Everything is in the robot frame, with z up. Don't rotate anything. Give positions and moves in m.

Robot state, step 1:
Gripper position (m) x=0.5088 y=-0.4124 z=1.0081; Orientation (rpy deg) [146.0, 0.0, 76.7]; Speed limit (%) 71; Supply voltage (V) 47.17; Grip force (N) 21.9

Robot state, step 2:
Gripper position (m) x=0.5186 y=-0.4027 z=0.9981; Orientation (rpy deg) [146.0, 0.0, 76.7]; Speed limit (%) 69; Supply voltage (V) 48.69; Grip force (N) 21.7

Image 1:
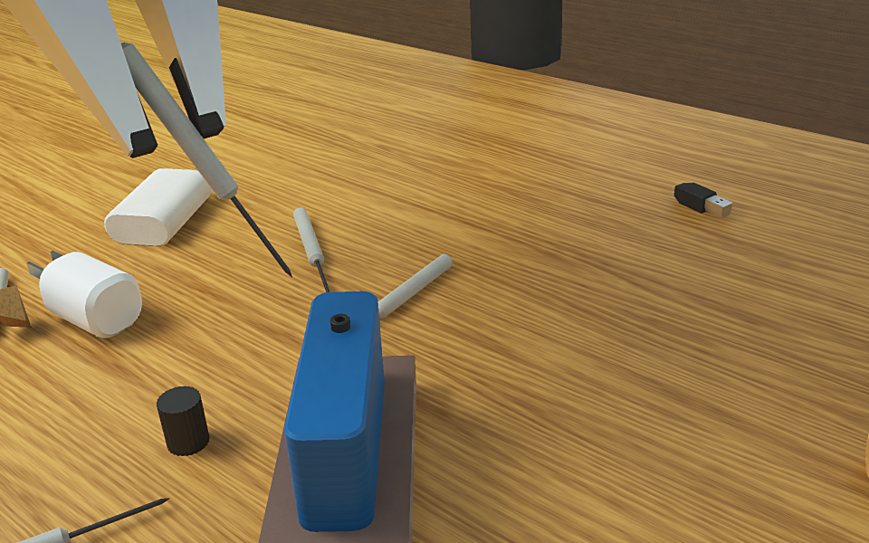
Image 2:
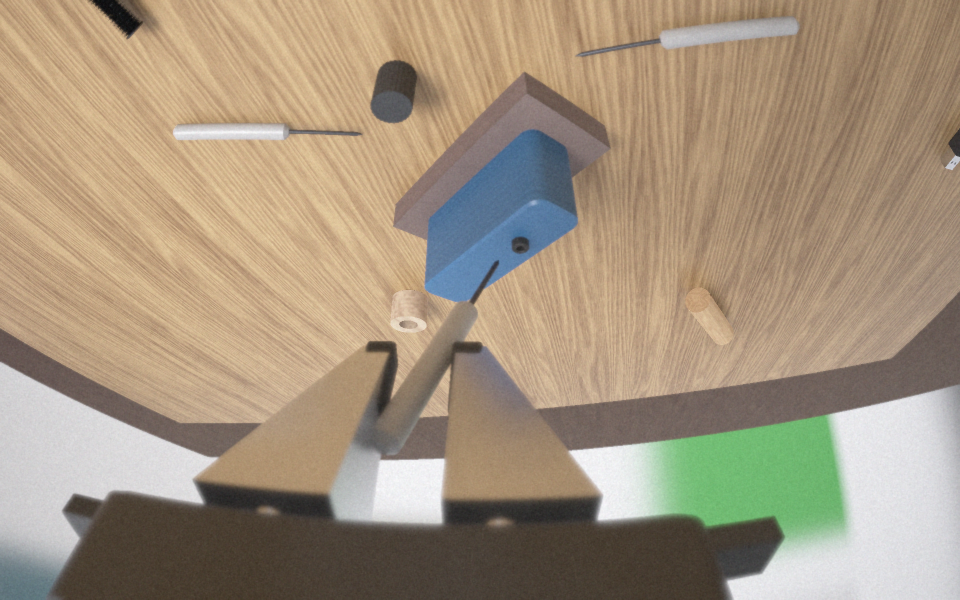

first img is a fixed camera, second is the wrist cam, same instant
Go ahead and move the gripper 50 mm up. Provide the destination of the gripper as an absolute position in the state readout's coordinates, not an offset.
x=0.5186 y=-0.4027 z=1.0481

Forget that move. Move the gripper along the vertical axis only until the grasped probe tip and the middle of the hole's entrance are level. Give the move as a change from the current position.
x=0.0000 y=0.0000 z=-0.0141
